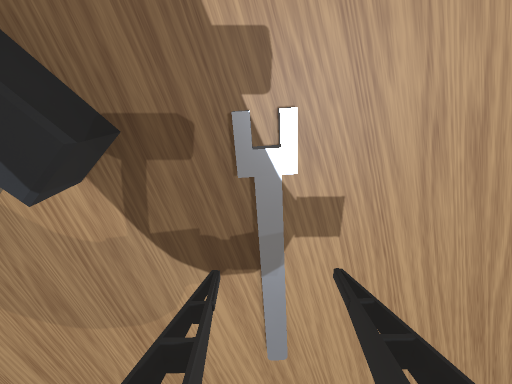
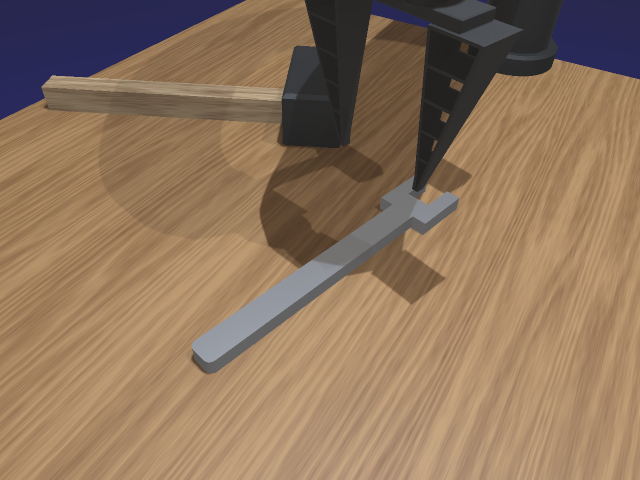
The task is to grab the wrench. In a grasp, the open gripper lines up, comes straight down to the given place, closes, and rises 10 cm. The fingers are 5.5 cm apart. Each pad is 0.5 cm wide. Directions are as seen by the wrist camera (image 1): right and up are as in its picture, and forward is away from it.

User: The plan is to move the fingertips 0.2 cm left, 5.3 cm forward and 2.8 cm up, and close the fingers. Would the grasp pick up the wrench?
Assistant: Yes.

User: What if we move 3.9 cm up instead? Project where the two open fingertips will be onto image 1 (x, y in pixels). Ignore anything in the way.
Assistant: (220, 193) and (333, 191)

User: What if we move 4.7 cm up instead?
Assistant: (220, 178) and (333, 176)

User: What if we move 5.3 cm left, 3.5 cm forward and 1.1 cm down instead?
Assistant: (143, 273) and (231, 272)

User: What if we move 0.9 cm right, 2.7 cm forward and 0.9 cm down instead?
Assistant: (242, 274) and (334, 272)
